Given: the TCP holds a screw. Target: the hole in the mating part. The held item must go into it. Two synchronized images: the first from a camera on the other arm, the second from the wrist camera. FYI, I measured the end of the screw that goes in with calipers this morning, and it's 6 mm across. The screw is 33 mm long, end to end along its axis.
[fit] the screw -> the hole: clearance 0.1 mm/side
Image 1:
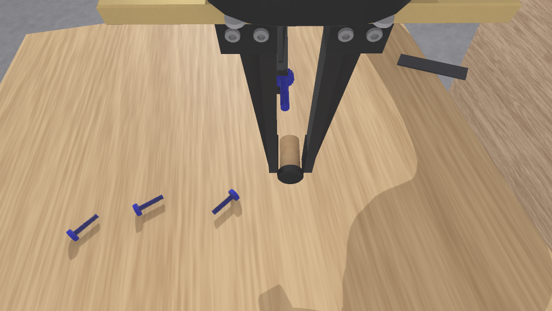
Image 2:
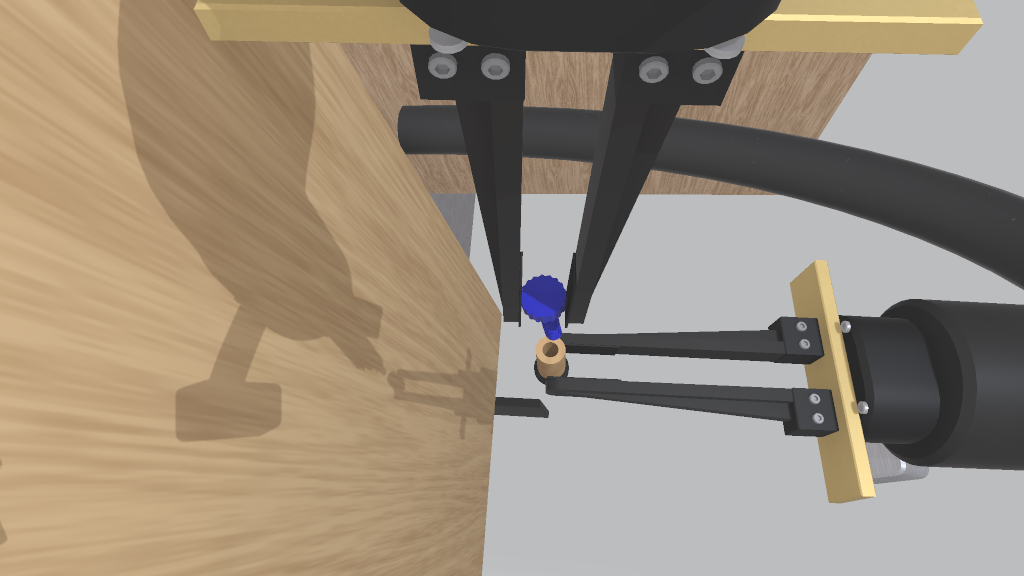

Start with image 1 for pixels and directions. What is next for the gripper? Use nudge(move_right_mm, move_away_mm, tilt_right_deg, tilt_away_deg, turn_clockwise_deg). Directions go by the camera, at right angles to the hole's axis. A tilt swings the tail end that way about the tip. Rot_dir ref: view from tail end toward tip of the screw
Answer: nudge(2.3, 1.6, 1, -5, 0)
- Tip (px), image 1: (285, 108)
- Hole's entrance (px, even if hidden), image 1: (289, 140)
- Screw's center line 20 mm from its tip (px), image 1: (284, 87)
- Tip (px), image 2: (553, 332)
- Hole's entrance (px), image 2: (550, 349)
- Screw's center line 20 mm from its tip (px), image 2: (547, 311)
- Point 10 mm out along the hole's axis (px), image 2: (550, 340)
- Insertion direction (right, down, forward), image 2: [0.07, 0.42, 0.90]
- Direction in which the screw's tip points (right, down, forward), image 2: [0.16, 0.41, 0.90]
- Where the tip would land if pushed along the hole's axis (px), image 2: (554, 355)
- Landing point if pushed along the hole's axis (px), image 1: (285, 139)

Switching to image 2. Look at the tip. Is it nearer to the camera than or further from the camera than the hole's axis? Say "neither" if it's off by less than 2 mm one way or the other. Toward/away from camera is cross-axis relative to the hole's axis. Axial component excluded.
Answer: Nearer
